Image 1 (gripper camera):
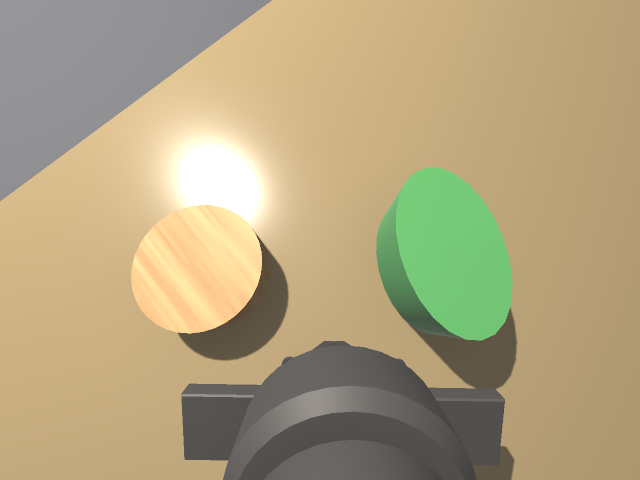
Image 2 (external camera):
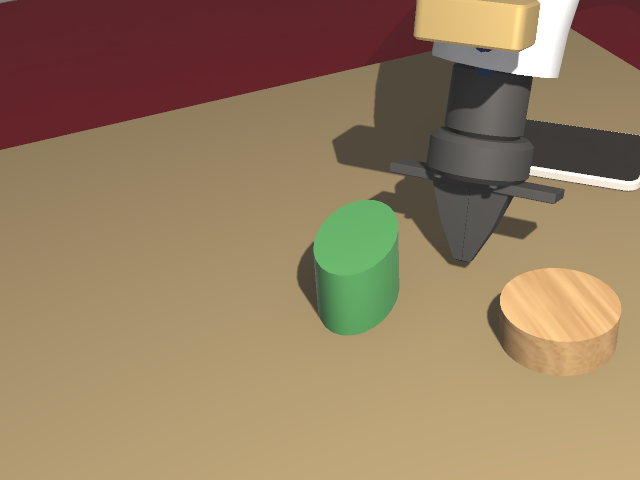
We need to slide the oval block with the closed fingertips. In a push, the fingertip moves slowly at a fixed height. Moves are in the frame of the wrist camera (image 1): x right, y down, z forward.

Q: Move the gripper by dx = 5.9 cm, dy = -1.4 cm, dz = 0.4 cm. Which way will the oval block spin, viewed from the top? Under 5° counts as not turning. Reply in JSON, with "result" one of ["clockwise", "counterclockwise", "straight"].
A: {"result": "counterclockwise"}
